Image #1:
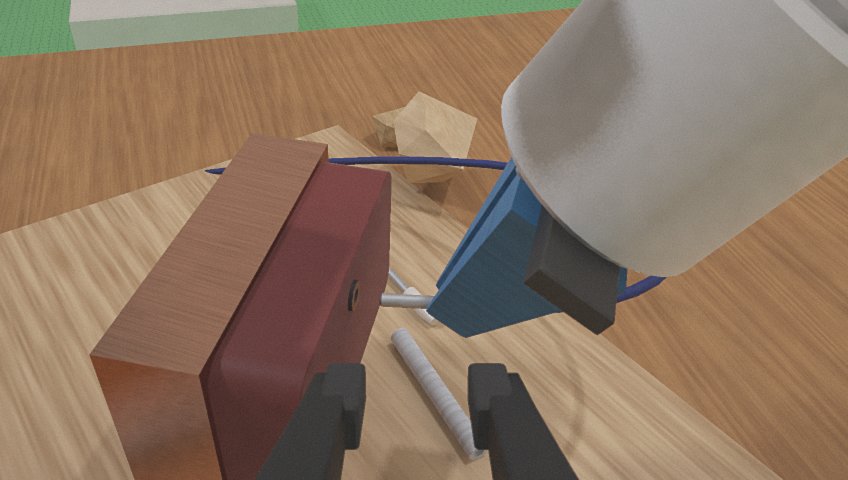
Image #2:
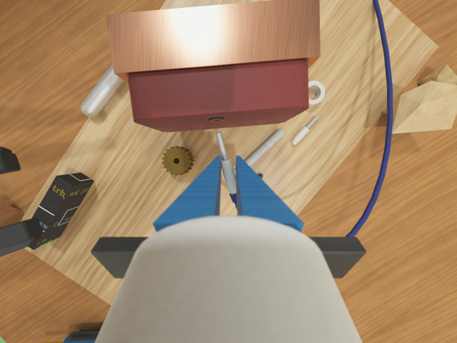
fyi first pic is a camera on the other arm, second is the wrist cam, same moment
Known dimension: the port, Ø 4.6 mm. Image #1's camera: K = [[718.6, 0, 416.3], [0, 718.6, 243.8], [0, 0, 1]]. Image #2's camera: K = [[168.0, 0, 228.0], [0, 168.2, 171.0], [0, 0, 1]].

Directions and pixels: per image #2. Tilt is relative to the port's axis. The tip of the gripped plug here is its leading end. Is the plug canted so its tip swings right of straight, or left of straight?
Left
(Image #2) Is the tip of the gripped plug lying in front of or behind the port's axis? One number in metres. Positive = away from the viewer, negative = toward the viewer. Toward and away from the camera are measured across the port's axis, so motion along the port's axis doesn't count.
0.000
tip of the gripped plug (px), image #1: [379, 299]
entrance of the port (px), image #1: [355, 295]
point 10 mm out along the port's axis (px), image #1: [388, 301]
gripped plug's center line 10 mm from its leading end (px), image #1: [413, 301]
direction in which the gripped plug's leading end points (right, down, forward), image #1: [-1.00, -0.05, -0.02]
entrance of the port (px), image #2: [216, 120]
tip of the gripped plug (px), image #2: [218, 132]
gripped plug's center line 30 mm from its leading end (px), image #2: [230, 178]
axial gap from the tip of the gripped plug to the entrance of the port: 0.007 m
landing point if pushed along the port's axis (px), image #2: [217, 120]
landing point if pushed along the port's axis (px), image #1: [356, 295]
